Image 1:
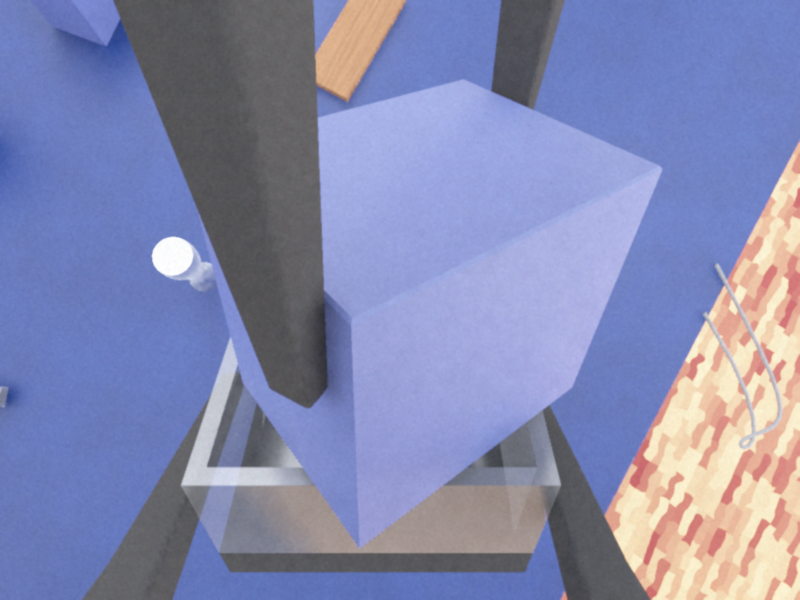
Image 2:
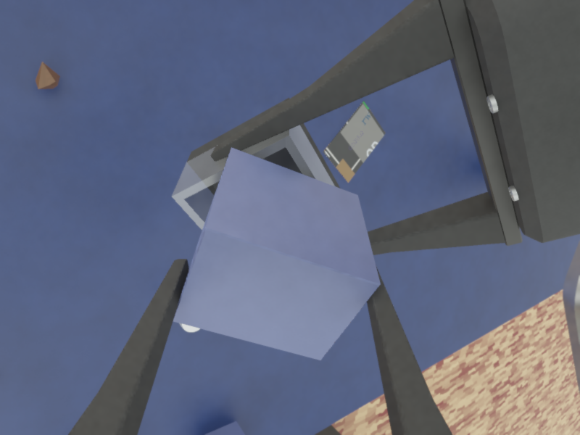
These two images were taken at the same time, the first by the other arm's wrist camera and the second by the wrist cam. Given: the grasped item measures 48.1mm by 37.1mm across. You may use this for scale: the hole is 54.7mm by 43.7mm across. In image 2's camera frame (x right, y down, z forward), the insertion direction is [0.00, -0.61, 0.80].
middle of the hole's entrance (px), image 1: [376, 366]
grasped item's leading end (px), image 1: [408, 386]
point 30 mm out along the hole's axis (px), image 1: [370, 241]
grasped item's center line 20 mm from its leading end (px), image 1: [415, 307]
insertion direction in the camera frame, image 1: [0.00, 0.74, 0.67]
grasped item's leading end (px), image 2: [277, 211]
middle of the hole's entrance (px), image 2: [271, 226]
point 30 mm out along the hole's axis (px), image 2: [268, 283]
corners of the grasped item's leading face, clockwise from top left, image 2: [231, 146], [357, 194], [314, 264], [202, 227]
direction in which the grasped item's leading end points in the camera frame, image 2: [0.01, -0.58, 0.82]
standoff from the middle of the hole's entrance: 1.9 mm
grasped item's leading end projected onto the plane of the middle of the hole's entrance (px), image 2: [277, 208]
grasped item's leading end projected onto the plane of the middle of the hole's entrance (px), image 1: [408, 392]

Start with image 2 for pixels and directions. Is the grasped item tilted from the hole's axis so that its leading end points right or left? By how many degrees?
right, 1.1°

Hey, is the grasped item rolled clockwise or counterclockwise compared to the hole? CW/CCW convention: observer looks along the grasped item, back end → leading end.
counterclockwise

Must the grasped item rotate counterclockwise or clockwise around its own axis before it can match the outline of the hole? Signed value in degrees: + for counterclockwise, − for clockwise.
-38.2

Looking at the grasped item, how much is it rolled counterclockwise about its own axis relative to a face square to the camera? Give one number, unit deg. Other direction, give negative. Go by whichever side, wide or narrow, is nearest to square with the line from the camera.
-18.3

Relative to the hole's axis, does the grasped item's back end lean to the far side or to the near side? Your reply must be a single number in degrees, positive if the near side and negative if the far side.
+1.8

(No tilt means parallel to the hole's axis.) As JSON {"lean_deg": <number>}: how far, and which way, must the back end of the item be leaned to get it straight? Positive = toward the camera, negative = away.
{"lean_deg": -1.8}

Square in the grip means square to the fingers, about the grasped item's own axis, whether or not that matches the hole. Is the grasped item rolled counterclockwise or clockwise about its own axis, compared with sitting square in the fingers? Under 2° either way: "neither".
clockwise

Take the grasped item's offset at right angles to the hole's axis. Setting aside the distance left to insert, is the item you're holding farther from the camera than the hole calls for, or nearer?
Nearer

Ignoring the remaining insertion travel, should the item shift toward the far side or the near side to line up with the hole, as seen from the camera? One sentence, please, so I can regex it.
It should shift toward the far side.
